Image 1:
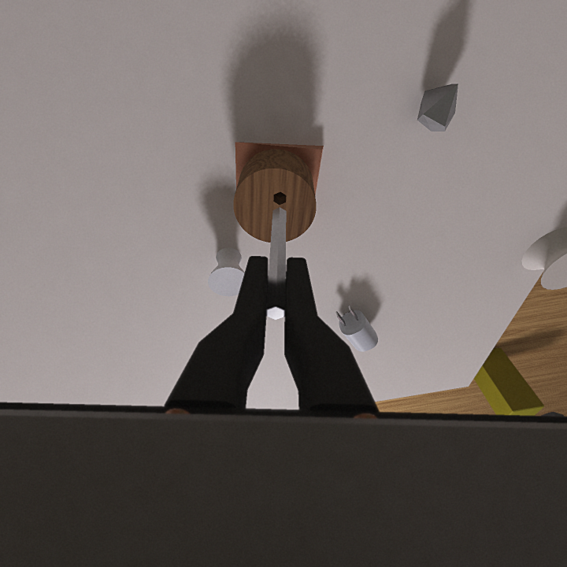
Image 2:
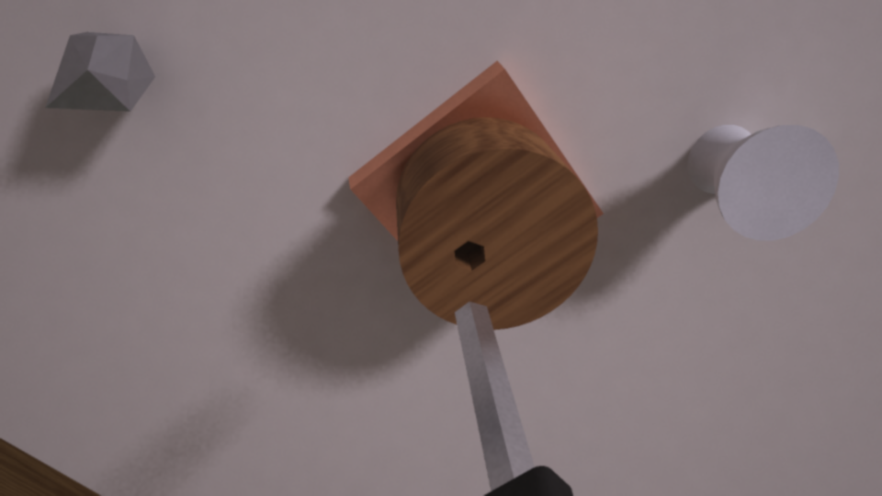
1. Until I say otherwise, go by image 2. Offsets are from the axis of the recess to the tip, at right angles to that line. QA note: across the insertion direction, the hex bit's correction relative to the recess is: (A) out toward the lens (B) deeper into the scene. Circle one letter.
A
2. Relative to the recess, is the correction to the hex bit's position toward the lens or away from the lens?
Toward the lens
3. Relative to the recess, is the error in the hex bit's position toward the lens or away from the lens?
Away from the lens
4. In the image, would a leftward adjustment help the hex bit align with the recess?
No
